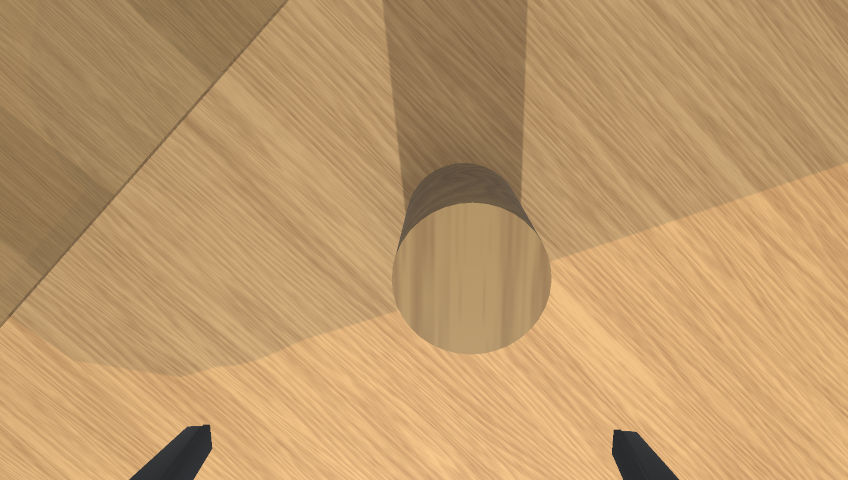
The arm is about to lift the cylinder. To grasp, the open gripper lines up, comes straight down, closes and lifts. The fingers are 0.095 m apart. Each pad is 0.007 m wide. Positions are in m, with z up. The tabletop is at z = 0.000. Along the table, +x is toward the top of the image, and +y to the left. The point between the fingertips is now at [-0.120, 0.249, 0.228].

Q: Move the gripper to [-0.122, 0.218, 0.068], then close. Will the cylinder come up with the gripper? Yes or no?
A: Yes

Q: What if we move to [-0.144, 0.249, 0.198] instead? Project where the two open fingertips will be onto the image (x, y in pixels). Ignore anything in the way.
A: [252, 456] and [580, 460]
